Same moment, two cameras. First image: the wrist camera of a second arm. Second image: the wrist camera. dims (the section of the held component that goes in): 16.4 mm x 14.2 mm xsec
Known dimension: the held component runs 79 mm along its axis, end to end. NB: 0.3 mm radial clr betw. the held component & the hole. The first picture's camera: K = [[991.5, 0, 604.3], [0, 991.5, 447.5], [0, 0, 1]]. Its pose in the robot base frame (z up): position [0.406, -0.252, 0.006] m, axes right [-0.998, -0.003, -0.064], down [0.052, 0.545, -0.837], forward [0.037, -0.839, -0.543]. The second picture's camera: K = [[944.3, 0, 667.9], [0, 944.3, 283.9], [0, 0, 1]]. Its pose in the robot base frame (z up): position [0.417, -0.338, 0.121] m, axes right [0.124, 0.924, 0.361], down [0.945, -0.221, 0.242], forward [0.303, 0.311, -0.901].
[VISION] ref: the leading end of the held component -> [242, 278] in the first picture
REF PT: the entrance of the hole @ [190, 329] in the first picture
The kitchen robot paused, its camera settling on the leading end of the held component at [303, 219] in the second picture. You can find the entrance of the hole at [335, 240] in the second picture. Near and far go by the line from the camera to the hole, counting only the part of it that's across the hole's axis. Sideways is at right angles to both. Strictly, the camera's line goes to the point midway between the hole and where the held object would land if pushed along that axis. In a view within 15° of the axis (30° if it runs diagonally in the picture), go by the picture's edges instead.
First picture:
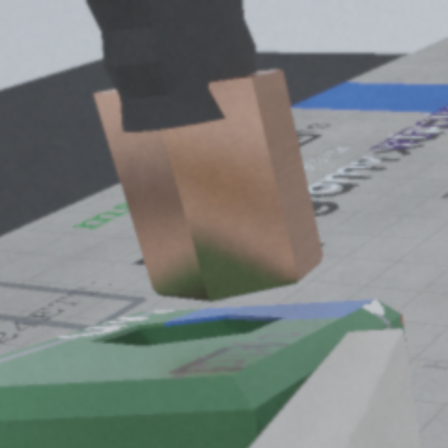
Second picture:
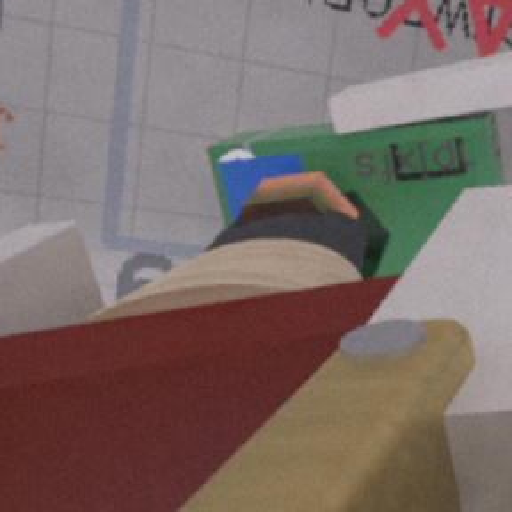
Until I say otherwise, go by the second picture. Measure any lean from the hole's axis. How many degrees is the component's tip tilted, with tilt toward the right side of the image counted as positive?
-9°
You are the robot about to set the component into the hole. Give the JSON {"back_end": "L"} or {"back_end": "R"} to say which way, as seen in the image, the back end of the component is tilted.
{"back_end": "R"}
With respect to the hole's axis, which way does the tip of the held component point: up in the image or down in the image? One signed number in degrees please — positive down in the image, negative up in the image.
-1
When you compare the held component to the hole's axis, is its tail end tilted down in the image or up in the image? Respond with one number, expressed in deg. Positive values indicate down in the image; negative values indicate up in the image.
1
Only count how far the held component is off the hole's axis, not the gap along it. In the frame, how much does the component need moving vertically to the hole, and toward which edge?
4.5 mm, toward the bottom edge
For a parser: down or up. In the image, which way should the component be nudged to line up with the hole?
down
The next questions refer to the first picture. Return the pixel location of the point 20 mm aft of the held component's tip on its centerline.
[186, 62]
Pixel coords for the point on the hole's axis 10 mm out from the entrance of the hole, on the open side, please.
[171, 224]
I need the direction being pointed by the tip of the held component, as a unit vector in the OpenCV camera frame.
[0.10, 0.90, 0.42]
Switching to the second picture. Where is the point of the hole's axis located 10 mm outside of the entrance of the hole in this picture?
[318, 257]
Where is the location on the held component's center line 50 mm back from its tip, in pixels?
[245, 334]
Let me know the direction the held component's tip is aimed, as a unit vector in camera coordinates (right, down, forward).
[-0.24, -0.30, 0.92]
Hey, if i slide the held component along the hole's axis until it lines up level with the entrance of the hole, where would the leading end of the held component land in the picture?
[311, 213]
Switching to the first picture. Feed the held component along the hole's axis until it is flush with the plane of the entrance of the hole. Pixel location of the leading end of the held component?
[249, 321]
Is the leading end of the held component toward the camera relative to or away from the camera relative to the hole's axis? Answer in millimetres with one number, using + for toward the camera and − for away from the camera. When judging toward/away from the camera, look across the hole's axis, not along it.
-0.5
